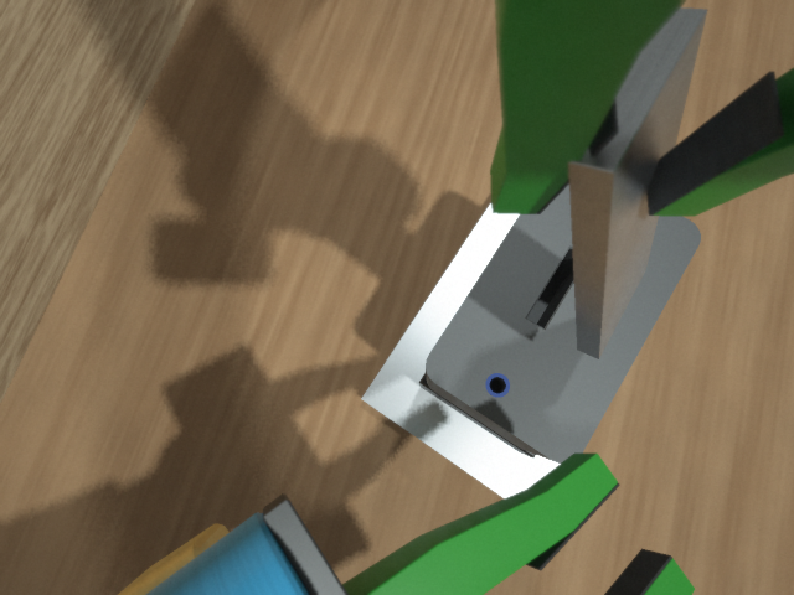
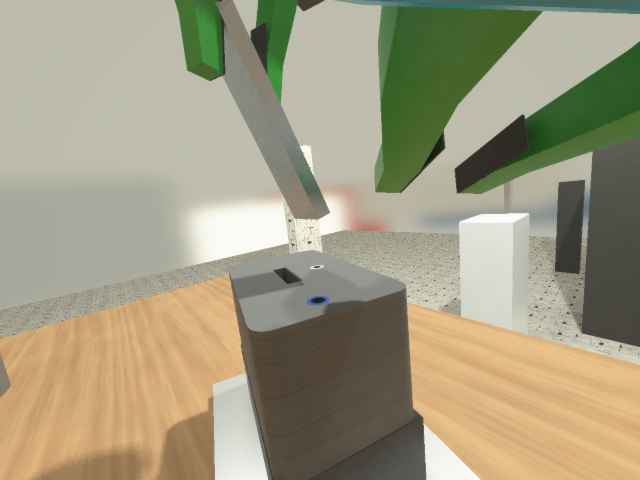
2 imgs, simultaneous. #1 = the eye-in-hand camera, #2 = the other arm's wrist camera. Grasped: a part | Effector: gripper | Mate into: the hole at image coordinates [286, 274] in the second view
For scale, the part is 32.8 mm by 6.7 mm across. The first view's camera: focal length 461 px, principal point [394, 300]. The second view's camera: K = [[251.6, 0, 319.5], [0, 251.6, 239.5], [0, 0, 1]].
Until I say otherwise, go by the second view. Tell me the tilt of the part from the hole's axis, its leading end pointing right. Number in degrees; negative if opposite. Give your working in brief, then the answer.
Leading end at [310, 216]
50 mm back along its center line: [264, 120]
If it were straight, that would be at [298, 113]
The difference has a component of 35.3 px left
At about 2.12 px/mm, that's 35.3 / 2.12 = 16.7 mm
Its top leans asin(16.7 / 50) = 20° that way, so its leading end points right
Final answer: 20
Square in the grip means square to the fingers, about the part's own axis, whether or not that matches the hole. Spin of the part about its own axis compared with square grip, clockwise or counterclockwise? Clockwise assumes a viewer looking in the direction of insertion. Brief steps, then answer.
Across its leading end, its midline runs from [305, 219] to [316, 213]
Square in the fingers, that would run from [307, 218] to [313, 214]
So it's rolled about 35° clockwise
Final answer: Clockwise
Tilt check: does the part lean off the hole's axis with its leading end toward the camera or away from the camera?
Away
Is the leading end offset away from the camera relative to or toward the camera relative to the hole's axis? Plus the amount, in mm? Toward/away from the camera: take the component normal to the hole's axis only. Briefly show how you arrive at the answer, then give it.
The second view: leading end at [310, 216], hole at [286, 274]
The first view: leading end at [611, 310], hole at [557, 287]
Let g be the gap along the axis, d the offset away from the second view's camera, and s the offset to the right in the second view
s ≈ 17.0 mm
In the second view it looks 27.3 mm out along the axis: 0.96 g + 0.27 d - 0.02 s = 27.3
In the first view it looks 5.8 mm out along the axis: 0.37 g + 0.93 d - 0.07 s = 5.8
Solving: g = 30.0 mm, d = -4.4 mm
Final answer: 4.4 mm toward
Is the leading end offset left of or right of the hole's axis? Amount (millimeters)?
17.0 mm right
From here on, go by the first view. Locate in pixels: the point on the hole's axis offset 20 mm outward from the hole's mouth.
[573, 271]
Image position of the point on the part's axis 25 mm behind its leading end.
[616, 273]
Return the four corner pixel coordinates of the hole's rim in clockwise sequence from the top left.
[570, 247], [587, 257], [544, 328], [527, 317]
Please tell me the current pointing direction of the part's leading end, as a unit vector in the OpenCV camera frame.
[0.35, 0.41, 0.84]
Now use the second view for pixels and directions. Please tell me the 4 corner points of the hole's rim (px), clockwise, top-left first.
[272, 269], [284, 266], [302, 280], [288, 283]
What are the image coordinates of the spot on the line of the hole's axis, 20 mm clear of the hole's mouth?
[281, 238]
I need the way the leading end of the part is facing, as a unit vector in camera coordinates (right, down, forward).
[0.42, 0.86, 0.27]
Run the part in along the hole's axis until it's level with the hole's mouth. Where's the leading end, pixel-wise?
[317, 271]
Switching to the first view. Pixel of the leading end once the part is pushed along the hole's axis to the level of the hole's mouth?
[581, 327]
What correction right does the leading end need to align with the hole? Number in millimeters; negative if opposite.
-7.3
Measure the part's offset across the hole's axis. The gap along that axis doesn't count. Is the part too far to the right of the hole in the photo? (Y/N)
Y
